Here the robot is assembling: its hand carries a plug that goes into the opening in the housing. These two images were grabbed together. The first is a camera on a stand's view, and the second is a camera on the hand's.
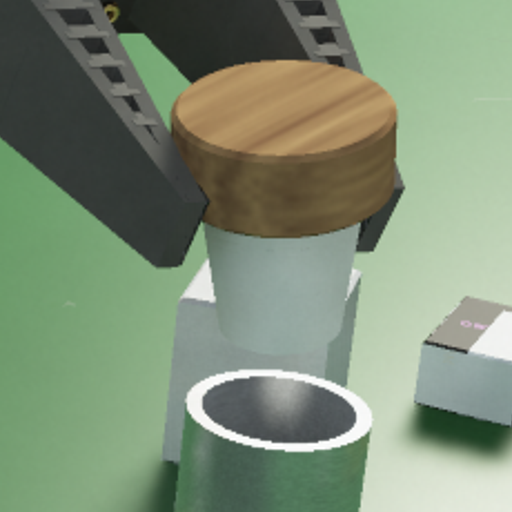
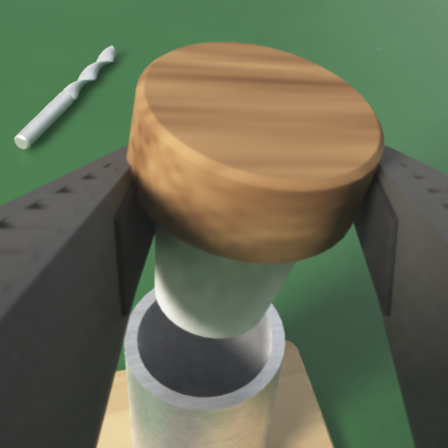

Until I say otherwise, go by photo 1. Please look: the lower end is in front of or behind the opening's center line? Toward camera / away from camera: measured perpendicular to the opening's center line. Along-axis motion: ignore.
behind
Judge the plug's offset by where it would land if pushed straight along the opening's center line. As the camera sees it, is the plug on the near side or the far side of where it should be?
the far side
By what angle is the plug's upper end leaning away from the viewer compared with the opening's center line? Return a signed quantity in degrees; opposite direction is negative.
-7.1
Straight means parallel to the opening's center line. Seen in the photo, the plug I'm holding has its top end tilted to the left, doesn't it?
Yes
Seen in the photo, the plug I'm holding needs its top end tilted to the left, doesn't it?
No
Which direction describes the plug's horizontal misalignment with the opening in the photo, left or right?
Left
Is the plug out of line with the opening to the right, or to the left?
left
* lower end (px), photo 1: [280, 323]
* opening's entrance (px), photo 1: [278, 409]
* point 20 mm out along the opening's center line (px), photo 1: [291, 306]
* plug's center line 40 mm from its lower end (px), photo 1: [283, 118]
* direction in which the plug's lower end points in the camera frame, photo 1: [0.09, 0.84, 0.54]
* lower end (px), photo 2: [212, 290]
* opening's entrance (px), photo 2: [205, 335]
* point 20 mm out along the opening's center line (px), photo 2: [208, 270]
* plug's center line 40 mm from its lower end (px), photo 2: [261, 114]
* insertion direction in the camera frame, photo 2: [-0.08, 0.77, 0.64]
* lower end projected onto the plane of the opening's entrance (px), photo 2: [209, 341]
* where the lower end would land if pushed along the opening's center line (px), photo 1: [269, 406]
